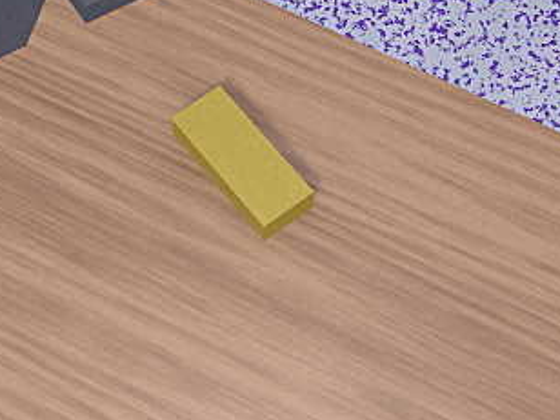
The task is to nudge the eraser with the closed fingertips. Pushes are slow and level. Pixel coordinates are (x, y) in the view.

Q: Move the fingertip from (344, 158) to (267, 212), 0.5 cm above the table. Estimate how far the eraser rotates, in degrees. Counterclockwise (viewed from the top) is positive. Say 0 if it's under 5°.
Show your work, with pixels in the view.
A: In the view, it goes mostly left.
The center of mass is at (241, 162).
The push's line passes below the center of mass.
Pushing left, below the center of mass, turns it clockwise.
Answer: -35
